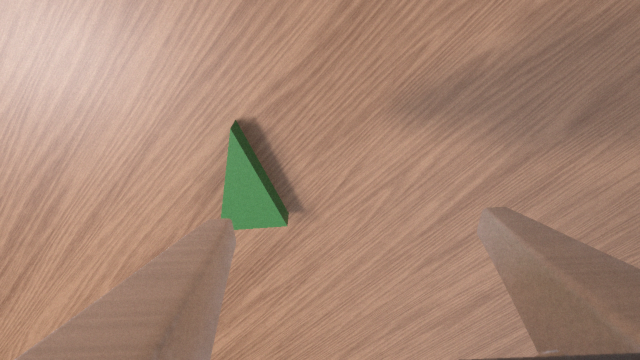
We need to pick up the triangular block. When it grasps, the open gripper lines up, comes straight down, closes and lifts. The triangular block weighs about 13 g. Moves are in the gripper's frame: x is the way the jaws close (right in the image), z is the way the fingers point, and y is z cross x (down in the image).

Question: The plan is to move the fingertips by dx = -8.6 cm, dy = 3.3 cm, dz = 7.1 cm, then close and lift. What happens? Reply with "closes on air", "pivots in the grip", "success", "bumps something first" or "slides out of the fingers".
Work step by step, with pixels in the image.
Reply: Open fingertips: (114, 200) and (251, 194)
Their height above the table: 1.0 cm
Way in: a finger hits the triangular block at (252, 203).
Answer: bumps something first

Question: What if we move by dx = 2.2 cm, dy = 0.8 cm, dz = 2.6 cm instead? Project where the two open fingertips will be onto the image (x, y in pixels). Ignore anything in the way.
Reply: (307, 200) and (502, 192)

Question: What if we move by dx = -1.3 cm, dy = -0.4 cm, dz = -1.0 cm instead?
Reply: (175, 243) and (448, 232)

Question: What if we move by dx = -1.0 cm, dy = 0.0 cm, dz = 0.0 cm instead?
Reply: (201, 232) and (446, 221)

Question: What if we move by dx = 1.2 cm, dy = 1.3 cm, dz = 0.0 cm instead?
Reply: (276, 260) and (506, 250)

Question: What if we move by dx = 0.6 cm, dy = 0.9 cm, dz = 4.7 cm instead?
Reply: (273, 177) and (442, 170)

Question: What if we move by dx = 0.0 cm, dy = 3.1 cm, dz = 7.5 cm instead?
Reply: (272, 186) and (407, 180)
